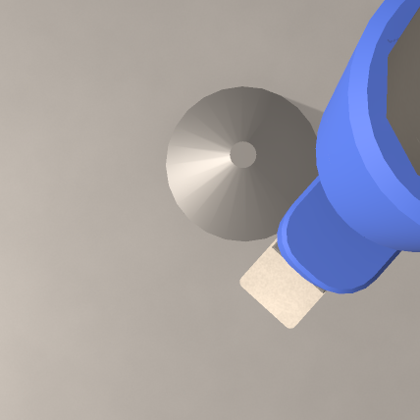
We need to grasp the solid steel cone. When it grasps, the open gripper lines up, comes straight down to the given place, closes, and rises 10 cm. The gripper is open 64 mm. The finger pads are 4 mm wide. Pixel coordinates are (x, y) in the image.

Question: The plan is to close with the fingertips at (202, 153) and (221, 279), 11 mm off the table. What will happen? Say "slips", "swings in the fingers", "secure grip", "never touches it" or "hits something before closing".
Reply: hits something before closing
